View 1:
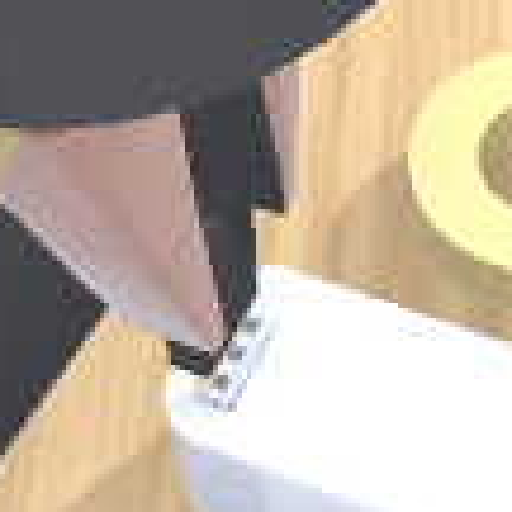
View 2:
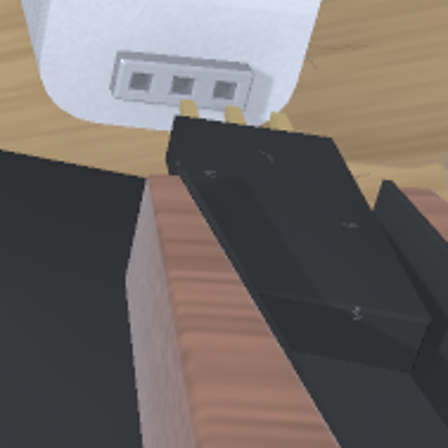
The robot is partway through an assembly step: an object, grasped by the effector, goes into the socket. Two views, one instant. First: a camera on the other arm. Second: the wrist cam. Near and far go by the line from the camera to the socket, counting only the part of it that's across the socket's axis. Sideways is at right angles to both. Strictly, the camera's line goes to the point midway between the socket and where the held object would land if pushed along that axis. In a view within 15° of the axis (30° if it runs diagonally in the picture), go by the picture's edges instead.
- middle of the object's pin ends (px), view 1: (217, 361)
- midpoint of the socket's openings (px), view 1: (234, 352)
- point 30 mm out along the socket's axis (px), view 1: (213, 235)
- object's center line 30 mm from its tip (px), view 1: (205, 224)
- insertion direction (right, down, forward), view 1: [0.02, 0.54, 0.84]
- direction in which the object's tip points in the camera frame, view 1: [-0.02, 0.62, 0.78]
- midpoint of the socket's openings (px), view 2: (183, 87)
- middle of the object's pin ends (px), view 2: (231, 111)
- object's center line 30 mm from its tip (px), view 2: (301, 290)
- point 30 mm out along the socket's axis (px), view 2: (271, 256)
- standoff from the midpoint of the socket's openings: 4.2 mm
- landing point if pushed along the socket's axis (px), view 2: (220, 92)
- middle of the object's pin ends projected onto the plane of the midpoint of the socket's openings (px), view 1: (220, 376)
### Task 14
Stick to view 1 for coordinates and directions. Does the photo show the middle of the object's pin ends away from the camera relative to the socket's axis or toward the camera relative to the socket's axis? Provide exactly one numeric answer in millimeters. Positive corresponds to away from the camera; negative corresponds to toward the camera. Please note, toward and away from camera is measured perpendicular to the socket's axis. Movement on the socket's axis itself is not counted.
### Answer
-3.6
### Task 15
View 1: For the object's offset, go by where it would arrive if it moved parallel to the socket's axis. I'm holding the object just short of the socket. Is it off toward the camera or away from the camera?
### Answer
It's off toward the camera.
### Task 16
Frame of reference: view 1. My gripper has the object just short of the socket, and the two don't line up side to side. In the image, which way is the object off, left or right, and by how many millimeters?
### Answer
Left, 2.7 mm
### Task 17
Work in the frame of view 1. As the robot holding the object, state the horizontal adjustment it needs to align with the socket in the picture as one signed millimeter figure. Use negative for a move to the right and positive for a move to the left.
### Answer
-2.7 mm
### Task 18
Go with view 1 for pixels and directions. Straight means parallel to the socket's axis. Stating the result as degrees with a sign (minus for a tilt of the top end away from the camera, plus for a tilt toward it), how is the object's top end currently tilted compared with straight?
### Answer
-5°
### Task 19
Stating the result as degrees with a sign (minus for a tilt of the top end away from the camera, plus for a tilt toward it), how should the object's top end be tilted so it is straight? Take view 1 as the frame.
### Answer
+5°
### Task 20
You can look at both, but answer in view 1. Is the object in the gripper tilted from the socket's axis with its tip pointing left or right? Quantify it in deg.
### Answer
left, 4°
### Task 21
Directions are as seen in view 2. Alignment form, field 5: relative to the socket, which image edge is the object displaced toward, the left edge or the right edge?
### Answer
Right edge
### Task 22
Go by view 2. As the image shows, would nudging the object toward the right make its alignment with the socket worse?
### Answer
Yes
